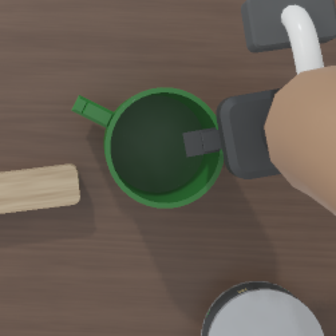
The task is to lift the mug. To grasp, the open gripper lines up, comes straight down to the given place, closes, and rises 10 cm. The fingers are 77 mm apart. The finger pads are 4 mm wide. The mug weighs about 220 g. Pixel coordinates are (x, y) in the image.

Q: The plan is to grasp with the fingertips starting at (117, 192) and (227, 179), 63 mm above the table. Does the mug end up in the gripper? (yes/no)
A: no
